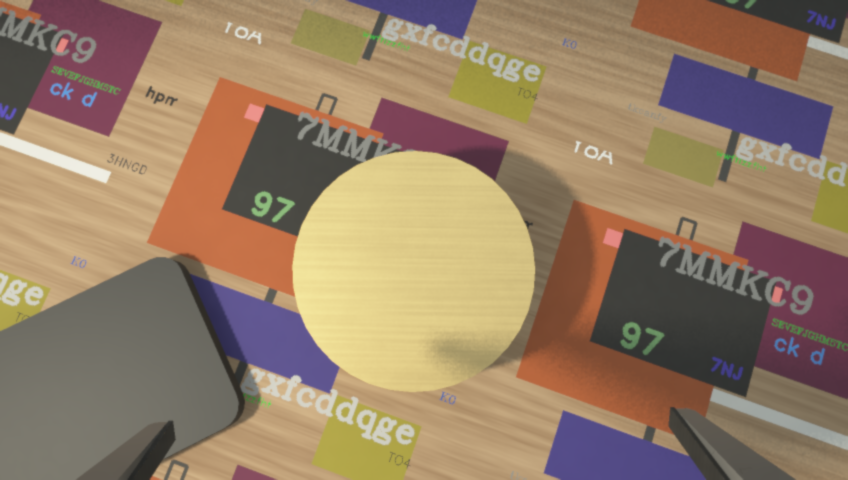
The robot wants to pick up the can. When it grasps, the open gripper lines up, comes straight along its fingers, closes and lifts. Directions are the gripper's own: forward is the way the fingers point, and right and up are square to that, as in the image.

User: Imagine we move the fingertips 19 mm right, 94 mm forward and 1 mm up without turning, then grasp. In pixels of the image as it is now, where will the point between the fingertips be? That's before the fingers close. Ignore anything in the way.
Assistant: (471, 280)

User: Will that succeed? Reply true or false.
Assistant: false

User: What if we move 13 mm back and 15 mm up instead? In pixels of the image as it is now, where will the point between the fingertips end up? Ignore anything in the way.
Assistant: (421, 390)

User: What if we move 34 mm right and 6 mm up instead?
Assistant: (574, 395)
